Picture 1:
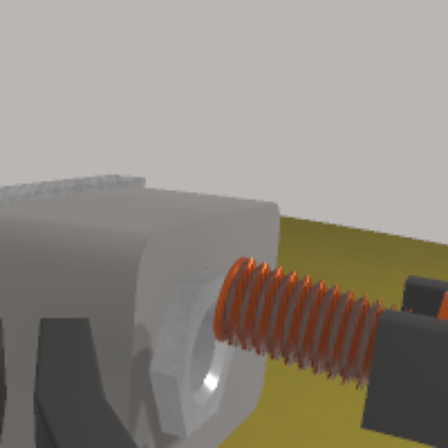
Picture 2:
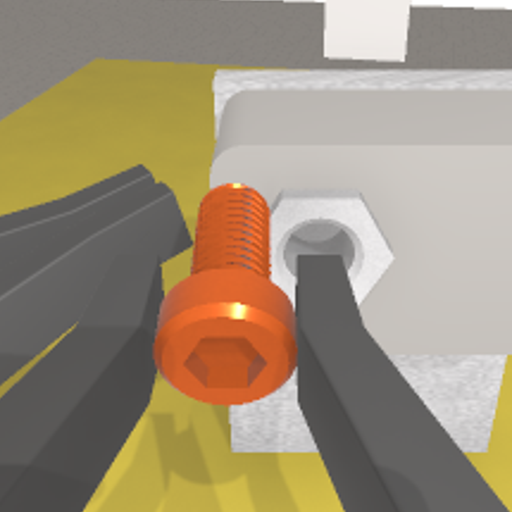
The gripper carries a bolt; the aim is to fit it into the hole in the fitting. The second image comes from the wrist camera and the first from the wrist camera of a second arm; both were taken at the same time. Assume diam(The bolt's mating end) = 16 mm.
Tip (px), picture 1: [229, 298]
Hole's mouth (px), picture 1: [210, 353]
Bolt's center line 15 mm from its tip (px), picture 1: [311, 325]
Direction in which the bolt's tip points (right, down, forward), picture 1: [-0.86, -0.32, 0.39]
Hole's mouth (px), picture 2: [319, 258]
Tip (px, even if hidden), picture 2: [234, 212]
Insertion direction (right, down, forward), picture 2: [0.00, -0.54, 0.84]
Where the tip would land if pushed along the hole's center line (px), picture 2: [236, 194]
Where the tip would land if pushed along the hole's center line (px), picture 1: [179, 290]

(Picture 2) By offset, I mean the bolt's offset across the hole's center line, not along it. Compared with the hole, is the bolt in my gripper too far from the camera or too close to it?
It's too close to the camera.

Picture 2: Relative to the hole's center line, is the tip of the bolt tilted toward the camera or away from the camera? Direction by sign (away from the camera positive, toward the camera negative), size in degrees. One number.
-8.3

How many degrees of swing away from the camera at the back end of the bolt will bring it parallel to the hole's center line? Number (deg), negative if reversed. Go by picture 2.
-8.3

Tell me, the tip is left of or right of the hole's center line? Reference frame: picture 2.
Left

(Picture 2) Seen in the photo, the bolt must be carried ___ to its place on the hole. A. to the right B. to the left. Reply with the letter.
A

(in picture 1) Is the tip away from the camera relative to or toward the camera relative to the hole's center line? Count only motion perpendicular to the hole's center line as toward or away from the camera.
Toward
